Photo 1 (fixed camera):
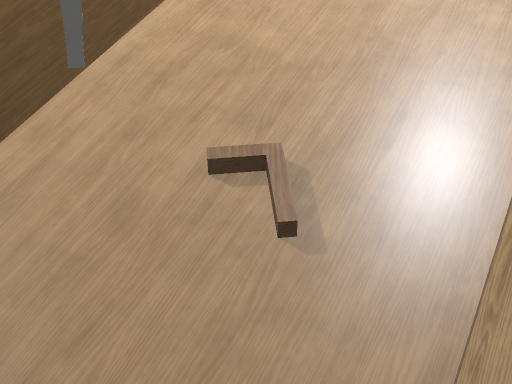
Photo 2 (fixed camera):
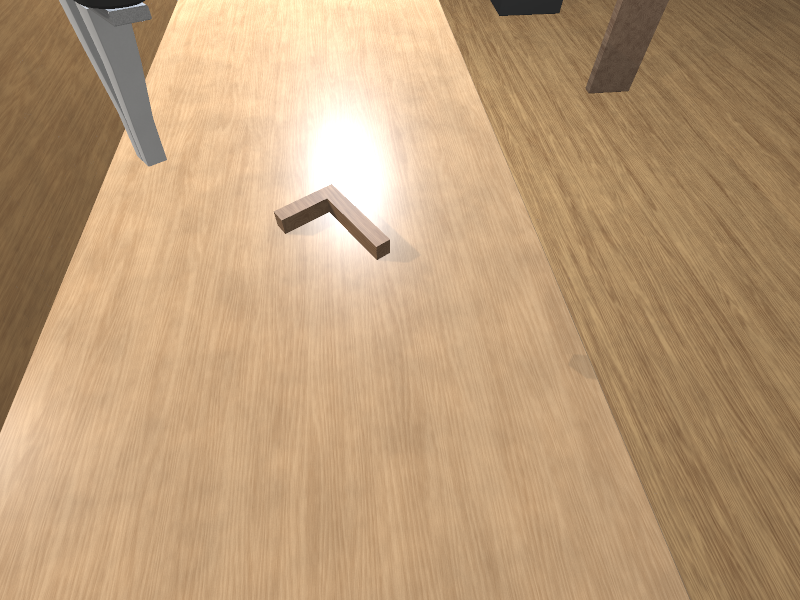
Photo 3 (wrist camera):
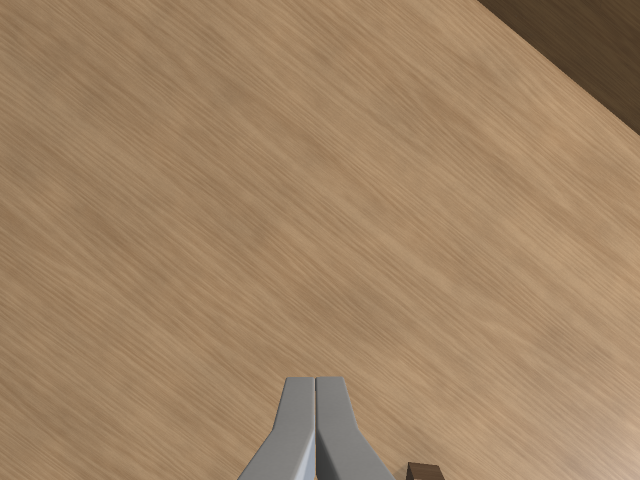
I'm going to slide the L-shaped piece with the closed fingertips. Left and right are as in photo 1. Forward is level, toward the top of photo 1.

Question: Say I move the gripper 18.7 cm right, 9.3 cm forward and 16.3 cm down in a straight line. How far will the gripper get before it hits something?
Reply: All the way
